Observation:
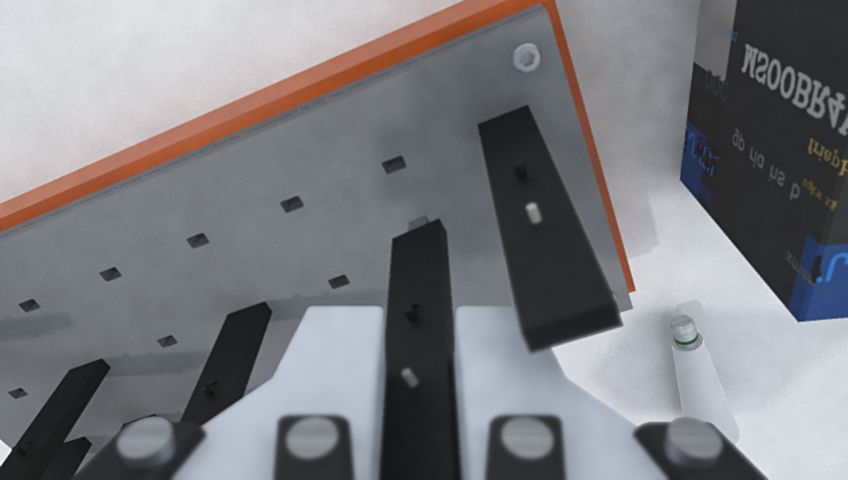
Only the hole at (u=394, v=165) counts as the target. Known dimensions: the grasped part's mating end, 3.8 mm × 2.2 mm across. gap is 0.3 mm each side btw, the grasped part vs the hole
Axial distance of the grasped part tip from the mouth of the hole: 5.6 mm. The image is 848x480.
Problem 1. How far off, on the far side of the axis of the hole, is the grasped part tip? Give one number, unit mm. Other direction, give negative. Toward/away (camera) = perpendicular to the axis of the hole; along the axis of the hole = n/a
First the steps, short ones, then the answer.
Leading end at (419, 222), hole at (394, 165)
Gap along the axis ≈ 5.6 mm
Pushed straight in, it lands at (419, 208)
Its miss has a component of 42.0 px away from the camera
Scale that way ≈ 4.6 px/mm
Offset = 42.0 / 4.6 = 9.1 mm
Answer: 9.1
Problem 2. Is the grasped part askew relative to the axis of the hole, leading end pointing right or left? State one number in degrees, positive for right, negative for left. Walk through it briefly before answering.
Leading end at (419, 222)
50 mm back along its center line: (419, 433)
If it were straight, that would be at (416, 431)
The difference has a component of 3.1 px right
At about 8.32 px/mm, that's 3.1 / 8.32 = 0.4 mm
Its rear end leans asin(0.4 / 50) = 0° that way
Answer: 0
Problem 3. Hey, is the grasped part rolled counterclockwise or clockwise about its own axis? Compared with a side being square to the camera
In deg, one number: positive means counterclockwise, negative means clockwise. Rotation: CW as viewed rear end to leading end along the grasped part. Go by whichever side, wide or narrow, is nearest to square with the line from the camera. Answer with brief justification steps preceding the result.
Across its leading end, its midline runs from (410, 226) to (428, 218)
Square to the camera, that would run from (409, 222) to (429, 222)
So it's rolled about 27° counterclockwise
Answer: 27
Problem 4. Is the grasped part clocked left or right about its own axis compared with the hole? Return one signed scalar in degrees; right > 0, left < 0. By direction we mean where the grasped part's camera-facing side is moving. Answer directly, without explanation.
-4
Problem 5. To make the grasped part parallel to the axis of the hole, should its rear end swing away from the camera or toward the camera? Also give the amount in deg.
0 deg
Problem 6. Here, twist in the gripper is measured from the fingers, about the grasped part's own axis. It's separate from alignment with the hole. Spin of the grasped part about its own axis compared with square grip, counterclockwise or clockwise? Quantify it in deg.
counterclockwise, 27 deg
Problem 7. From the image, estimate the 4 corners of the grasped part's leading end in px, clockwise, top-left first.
(408, 222), (425, 214), (430, 223), (413, 230)
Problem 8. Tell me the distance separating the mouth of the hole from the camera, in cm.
11.4 cm
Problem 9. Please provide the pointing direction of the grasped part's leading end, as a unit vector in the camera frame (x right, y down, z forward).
[0.00, -0.54, 0.84]
